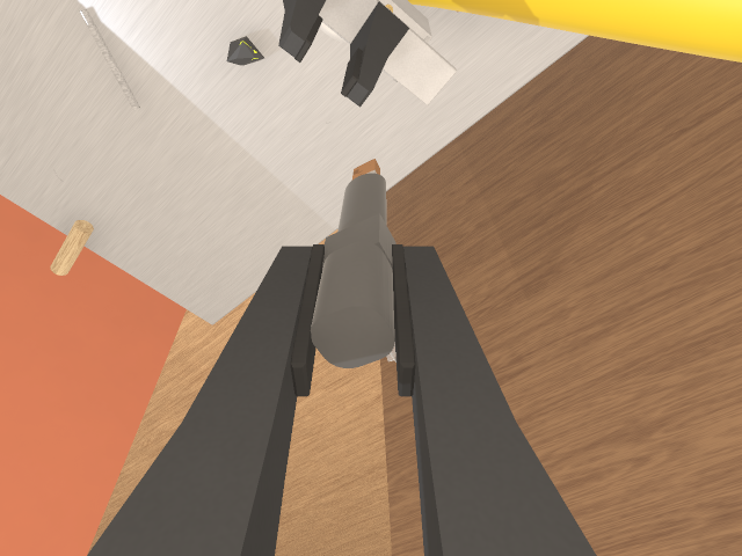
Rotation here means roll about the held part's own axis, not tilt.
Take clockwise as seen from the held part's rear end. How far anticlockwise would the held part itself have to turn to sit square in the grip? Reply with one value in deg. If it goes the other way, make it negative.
-27

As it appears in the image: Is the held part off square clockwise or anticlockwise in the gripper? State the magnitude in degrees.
27 deg anticlockwise

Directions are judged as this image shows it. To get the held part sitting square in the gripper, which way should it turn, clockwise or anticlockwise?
clockwise
